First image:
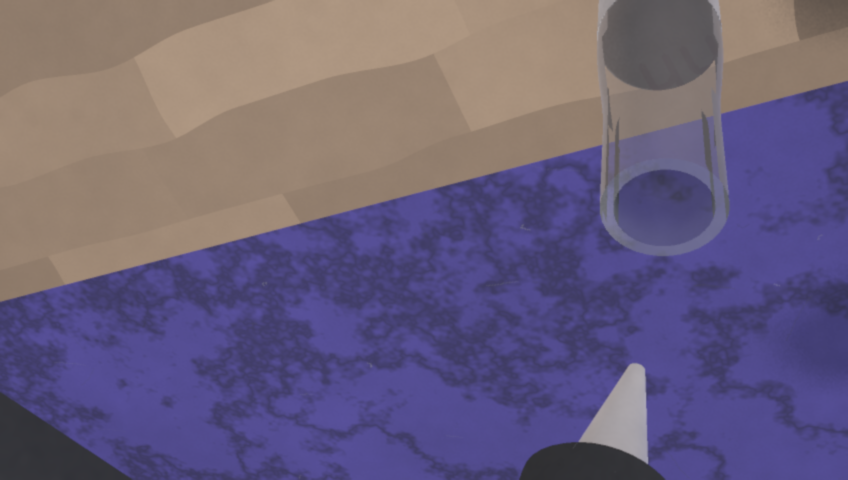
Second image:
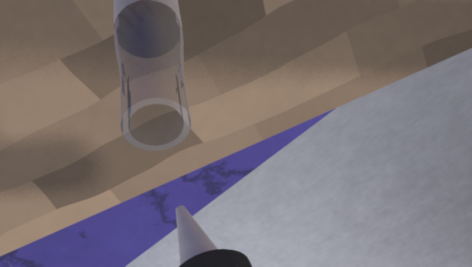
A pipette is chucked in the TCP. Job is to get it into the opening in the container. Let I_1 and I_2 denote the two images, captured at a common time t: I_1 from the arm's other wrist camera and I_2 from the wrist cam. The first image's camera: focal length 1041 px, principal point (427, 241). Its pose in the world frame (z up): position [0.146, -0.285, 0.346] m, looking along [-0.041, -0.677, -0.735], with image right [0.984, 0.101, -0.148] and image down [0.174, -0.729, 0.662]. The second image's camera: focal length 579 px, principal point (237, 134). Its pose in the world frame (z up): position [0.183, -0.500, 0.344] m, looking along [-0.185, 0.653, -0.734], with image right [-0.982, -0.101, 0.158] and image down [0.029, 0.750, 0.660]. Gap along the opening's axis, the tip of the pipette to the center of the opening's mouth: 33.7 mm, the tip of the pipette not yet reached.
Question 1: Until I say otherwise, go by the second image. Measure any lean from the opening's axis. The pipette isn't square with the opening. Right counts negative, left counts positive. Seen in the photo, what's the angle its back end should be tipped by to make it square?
12°
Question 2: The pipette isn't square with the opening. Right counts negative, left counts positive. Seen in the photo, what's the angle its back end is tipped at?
-12°
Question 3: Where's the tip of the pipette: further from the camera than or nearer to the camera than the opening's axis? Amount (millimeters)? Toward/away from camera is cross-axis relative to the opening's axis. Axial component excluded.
nearer, 1.1 mm
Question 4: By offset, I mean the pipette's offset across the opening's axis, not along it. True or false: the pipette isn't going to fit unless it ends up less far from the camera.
False
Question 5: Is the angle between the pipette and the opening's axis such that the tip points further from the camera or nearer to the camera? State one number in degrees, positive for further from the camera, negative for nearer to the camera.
0
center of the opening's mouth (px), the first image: (663, 209)
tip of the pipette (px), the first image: (636, 369)
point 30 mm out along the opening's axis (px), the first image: (668, 347)
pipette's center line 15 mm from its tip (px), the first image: (612, 453)
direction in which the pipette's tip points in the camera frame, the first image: [0.34, -0.63, 0.70]
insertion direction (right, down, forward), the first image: [0.15, -0.66, 0.73]
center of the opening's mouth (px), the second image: (156, 125)
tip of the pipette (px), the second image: (180, 208)
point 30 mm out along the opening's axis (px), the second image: (162, 202)
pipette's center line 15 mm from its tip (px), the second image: (198, 255)
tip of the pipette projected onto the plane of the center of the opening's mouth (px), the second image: (170, 121)
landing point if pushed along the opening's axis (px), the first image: (636, 211)
